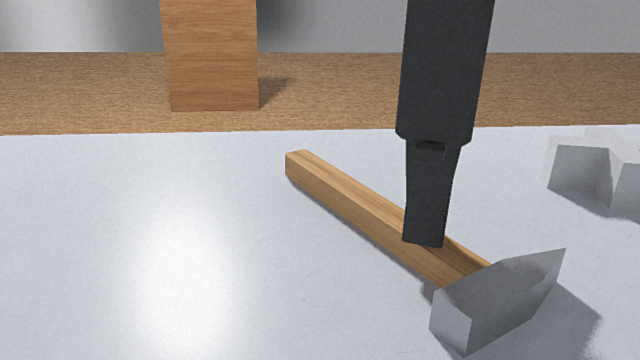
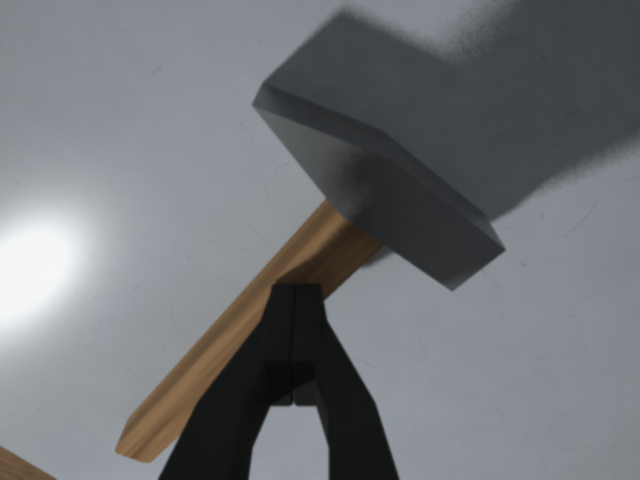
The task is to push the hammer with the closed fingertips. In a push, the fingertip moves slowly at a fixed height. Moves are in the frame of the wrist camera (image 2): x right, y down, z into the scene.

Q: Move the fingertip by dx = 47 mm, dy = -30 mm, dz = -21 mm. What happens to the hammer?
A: It slides, and turns counterclockwise by about 30° (seen from above).

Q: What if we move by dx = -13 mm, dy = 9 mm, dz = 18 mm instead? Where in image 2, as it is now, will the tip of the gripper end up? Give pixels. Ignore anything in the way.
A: (267, 322)

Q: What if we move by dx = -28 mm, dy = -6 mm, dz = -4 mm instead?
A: (210, 288)
